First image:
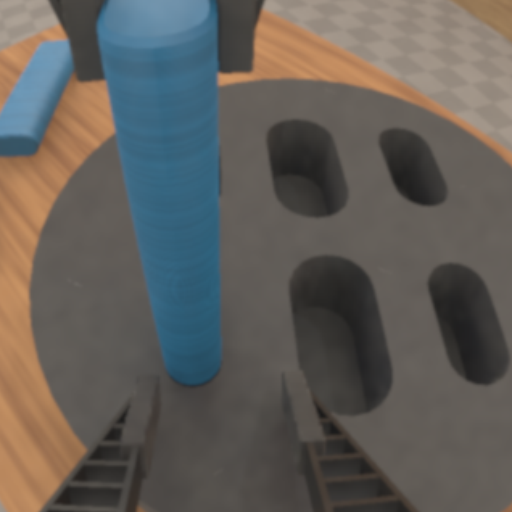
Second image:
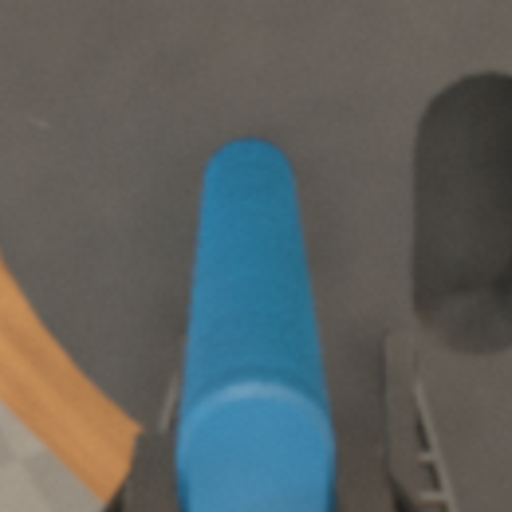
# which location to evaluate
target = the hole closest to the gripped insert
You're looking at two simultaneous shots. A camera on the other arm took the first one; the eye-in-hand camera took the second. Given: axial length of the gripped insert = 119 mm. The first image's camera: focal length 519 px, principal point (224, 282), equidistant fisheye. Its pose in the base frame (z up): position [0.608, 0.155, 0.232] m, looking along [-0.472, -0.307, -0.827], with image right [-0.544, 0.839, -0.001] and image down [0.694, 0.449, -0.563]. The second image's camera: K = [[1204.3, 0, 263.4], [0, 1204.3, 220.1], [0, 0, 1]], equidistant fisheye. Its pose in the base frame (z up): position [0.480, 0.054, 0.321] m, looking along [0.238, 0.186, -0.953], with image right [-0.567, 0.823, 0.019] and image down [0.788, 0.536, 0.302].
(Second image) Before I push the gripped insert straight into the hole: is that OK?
Yes. It's lined up and straight, so push it straight in.
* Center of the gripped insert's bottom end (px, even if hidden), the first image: (192, 335)
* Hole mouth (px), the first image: (192, 335)
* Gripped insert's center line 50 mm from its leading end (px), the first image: (182, 243)
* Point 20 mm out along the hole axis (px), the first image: (189, 304)
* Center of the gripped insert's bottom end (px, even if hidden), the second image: (250, 224)
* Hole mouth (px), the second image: (250, 224)
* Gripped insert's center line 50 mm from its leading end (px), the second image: (252, 312)
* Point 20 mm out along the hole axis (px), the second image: (251, 255)
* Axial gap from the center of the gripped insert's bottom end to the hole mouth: 0 mm
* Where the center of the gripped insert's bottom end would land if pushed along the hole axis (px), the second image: (250, 224)
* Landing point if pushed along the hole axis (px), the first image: (192, 335)
